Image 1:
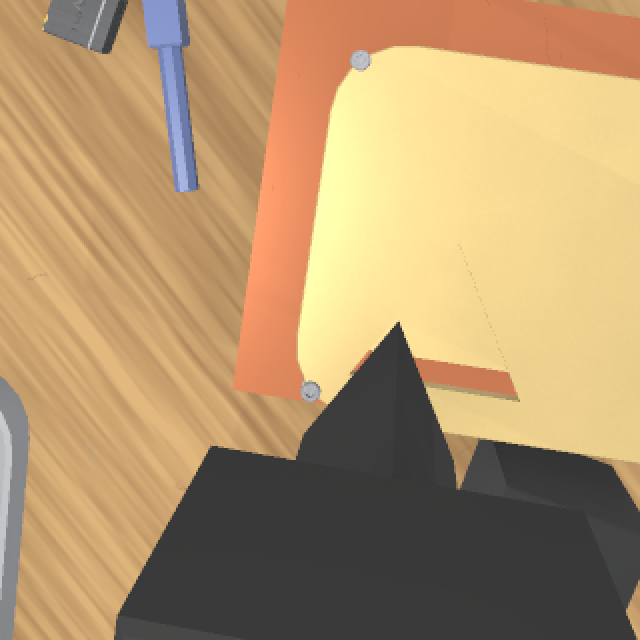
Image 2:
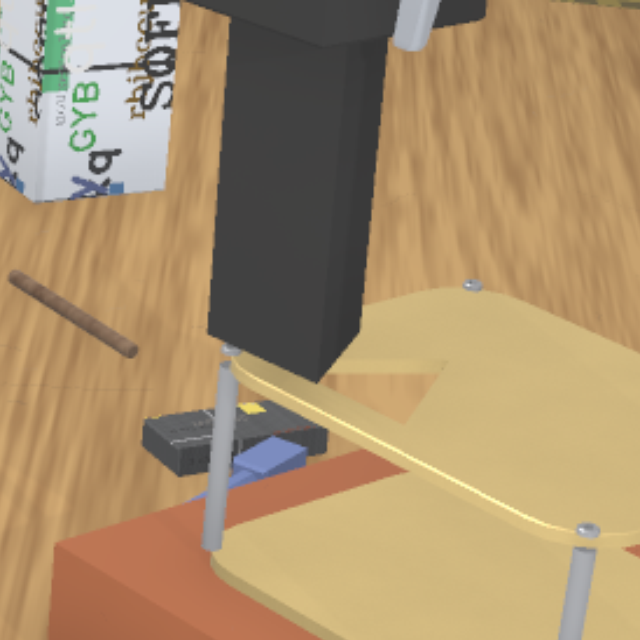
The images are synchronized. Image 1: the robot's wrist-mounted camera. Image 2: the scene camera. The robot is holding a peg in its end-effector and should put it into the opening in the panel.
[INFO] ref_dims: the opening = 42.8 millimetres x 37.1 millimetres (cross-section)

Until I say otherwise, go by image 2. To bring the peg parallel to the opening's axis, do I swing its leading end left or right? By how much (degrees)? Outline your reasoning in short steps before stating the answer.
Leading end at (294, 349)
50 mm back along its center line: (312, 139)
If it were straight, that would be at (318, 141)
The difference has a component of 5.5 px left
At about 4.52 px/mm, that's 5.5 / 4.52 = 1.2 mm
Its tail end leans asin(1.2 / 50) = 1° that way, so its leading end points right
Final answer: 1 degree left
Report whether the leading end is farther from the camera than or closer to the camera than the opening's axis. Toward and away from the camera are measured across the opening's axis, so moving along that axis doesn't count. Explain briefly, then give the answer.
Image 2: leading end at (294, 349), opening at (375, 381)
Image 1: leading end at (385, 405), opening at (442, 340)
Let g be the gap along the axis, d the offset away from image 2's camera, and s the offset to the right in image 2
s ≈ -19.5 mm
In image 2 it looks 4.9 mm out along the axis: 0.92 g + 0.39 d + 0.01 s = 4.9
In image 1 it looks 11.9 mm out along the axis: 0.33 g - 0.88 d - 0.34 s = 11.9
Solving: g = 7.0 mm, d = -3.4 mm
Final answer: Closer
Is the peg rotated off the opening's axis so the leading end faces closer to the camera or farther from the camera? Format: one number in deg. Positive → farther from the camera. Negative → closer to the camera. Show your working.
Leading end at (294, 349)
50 mm back along its center line: (312, 139)
If it were straight, that would be at (318, 141)
The difference has a component of 1.8 px farther from the camera
At about 1.43 px/mm, that's 1.8 / 1.43 = 1.3 mm
Its tail end leans asin(1.3 / 50) = 1° that way, so its leading end points closer to the camera
Final answer: -1
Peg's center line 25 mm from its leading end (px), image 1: (381, 455)
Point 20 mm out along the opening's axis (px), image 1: (449, 370)
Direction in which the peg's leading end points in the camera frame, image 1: [0.06, -0.09, 0.99]
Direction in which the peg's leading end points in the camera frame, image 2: [-0.07, 0.89, 0.44]
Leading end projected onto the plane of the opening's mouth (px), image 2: (291, 377)
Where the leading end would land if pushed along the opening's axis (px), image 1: (384, 394)
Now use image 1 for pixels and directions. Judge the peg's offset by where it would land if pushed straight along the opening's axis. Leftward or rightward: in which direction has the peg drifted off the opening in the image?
Leftward
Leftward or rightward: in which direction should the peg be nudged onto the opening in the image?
Rightward
